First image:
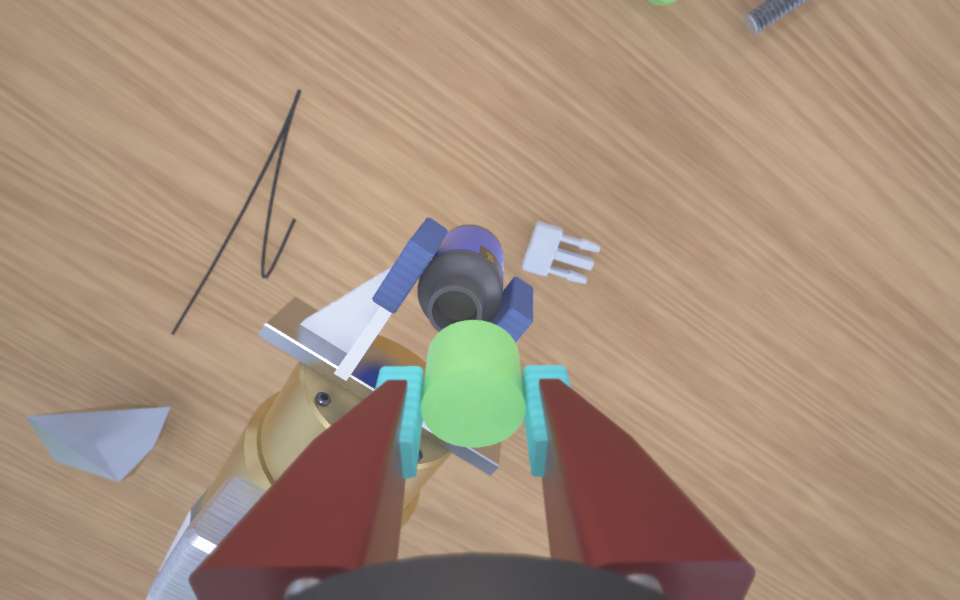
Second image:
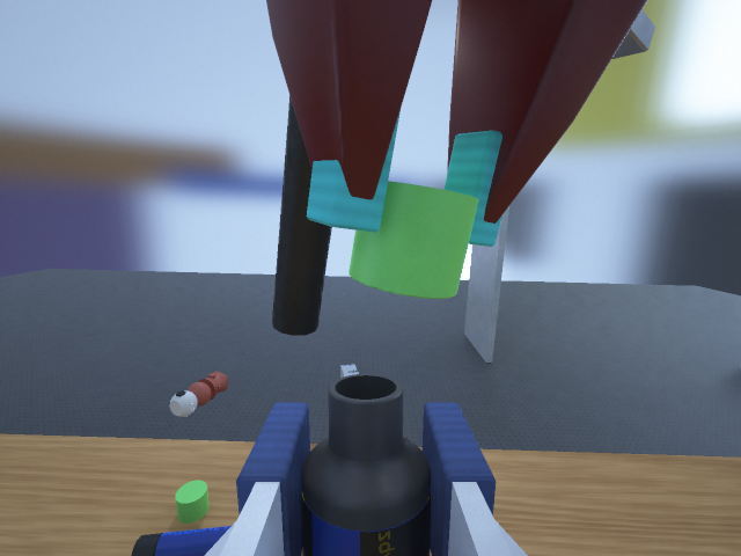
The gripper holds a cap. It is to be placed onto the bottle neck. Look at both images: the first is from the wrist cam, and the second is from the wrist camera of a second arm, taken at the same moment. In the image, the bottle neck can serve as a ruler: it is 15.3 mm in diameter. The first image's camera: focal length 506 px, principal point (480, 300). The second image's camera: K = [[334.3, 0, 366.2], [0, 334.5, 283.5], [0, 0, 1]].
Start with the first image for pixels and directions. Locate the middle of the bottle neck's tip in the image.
(454, 312)
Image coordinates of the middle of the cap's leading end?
(473, 357)
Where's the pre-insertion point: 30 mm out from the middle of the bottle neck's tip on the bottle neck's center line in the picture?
(441, 358)
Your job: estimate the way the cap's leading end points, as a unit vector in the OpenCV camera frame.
[-0.01, -0.51, 0.86]
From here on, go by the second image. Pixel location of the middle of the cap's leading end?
(402, 282)
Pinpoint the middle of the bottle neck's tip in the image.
(365, 386)
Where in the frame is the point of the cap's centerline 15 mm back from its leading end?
(416, 206)
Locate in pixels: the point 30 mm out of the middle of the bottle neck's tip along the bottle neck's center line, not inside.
(365, 238)
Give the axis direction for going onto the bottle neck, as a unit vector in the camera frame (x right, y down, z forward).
[0.00, 1.00, 0.08]
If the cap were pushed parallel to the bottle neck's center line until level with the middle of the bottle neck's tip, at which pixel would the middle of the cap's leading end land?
(401, 385)
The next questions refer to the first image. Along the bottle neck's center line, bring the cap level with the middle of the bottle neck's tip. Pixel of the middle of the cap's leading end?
(477, 325)
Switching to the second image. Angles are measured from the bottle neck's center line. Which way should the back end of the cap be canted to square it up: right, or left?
It should be canted left.
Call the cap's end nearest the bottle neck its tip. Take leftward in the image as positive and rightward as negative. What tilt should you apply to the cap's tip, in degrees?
-10°
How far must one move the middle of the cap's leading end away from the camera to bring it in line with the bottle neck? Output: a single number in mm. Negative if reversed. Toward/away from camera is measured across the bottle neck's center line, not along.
-1.0
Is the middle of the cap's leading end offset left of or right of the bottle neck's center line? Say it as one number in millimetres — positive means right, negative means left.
7.3
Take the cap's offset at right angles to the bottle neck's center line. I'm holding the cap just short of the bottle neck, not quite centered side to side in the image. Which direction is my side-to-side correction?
Leftward.
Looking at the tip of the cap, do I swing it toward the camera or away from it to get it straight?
Toward
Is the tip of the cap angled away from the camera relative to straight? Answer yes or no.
yes
